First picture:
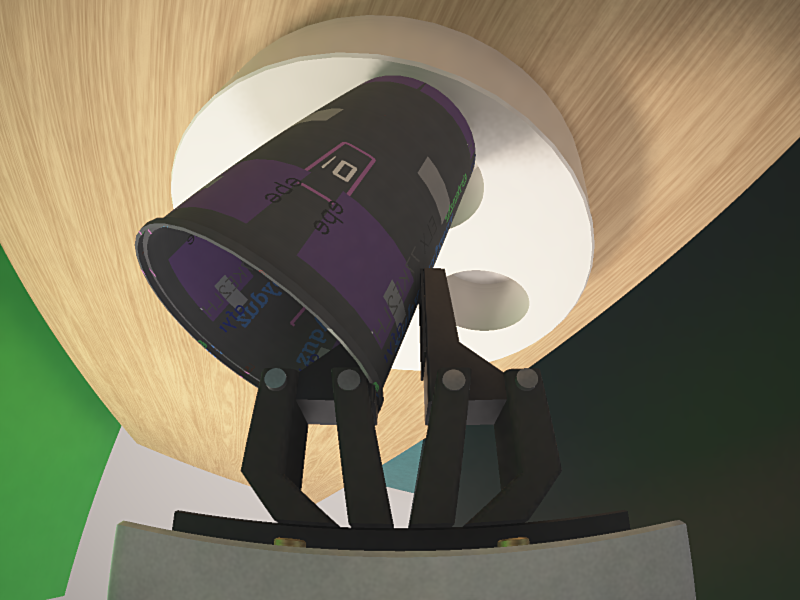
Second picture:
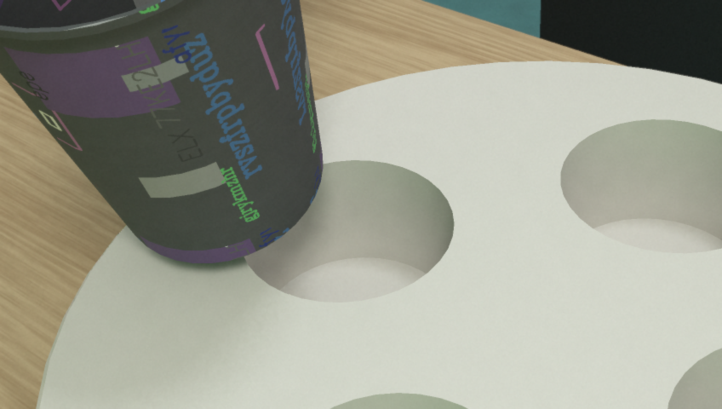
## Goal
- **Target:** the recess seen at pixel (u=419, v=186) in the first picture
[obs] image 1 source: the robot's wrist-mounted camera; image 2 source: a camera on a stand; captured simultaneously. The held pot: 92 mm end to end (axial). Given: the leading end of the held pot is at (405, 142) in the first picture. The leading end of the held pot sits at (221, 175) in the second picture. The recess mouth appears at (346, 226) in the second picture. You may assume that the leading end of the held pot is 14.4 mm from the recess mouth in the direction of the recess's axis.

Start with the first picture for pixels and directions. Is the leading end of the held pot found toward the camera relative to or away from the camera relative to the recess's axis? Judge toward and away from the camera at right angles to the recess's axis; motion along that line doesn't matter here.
toward
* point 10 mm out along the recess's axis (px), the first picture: (416, 200)
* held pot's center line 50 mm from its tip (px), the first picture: (332, 228)
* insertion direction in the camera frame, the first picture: [0.17, -0.79, 0.59]
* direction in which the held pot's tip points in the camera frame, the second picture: [0.16, 0.57, 0.81]
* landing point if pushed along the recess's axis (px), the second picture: (229, 217)
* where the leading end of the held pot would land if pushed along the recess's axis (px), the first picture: (411, 122)
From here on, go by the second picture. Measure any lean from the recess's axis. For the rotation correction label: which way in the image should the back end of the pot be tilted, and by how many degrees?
Right, 7°
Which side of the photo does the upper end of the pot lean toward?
The left.
